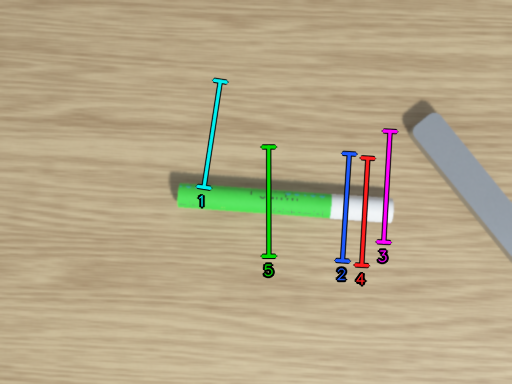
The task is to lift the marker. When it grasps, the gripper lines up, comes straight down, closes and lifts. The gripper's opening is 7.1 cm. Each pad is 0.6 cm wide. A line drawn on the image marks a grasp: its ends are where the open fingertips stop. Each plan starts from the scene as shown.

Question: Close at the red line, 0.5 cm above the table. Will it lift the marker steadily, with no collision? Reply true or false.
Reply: true

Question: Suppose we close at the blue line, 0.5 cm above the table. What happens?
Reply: It's held firmly, and lifts cleanly.

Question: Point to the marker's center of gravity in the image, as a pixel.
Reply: (285, 202)
